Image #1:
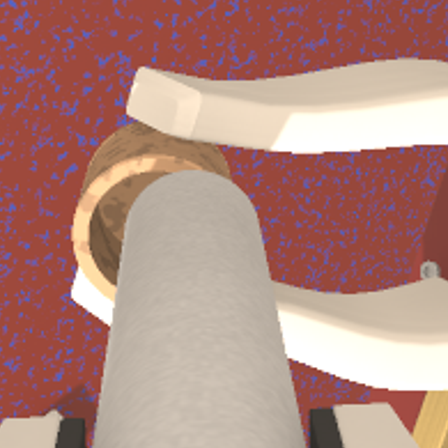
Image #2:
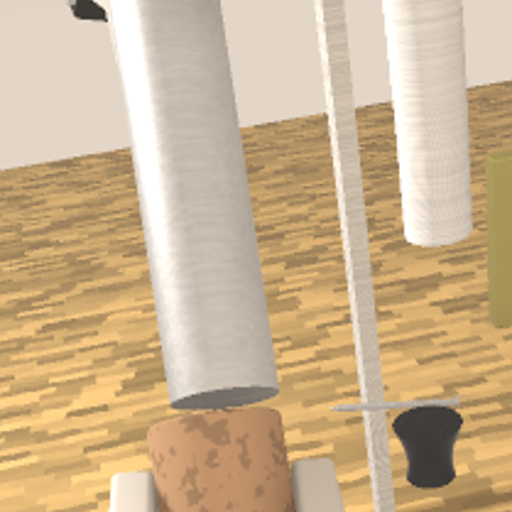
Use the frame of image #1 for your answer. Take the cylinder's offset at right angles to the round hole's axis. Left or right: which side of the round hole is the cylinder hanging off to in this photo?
right

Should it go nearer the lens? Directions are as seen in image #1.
No

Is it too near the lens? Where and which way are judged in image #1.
Yes

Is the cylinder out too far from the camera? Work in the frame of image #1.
No
